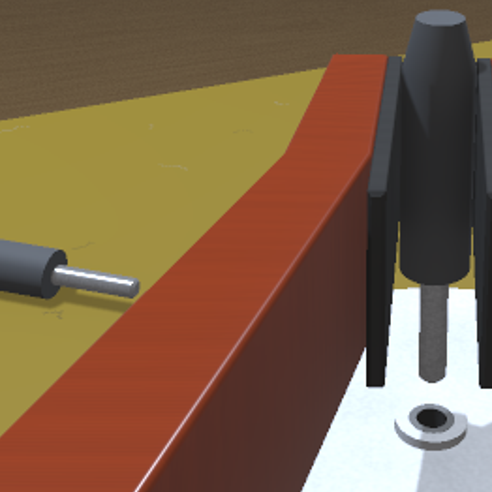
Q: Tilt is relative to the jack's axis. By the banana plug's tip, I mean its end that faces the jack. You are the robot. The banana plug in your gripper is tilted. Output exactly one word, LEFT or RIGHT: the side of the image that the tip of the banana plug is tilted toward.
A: RIGHT

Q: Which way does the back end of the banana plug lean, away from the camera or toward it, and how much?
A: Toward the camera, 4 degrees.

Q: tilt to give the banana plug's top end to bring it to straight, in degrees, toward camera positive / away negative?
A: -4°

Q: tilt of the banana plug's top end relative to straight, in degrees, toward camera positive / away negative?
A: +4°
